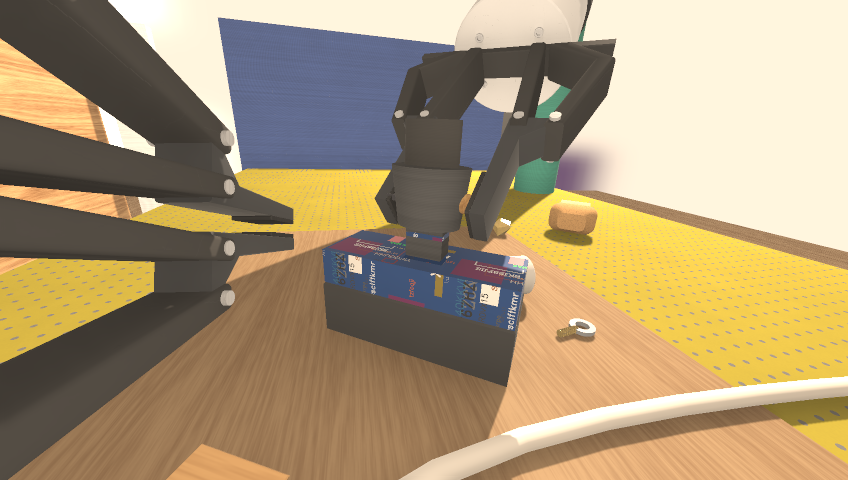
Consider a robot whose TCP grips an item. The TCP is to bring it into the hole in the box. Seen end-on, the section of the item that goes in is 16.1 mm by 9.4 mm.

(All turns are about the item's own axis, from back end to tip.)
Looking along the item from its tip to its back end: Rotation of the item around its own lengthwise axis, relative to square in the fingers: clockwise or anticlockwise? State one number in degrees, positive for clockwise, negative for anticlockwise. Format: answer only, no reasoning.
4.5

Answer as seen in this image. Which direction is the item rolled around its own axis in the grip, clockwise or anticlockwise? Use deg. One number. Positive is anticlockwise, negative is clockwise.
4.5
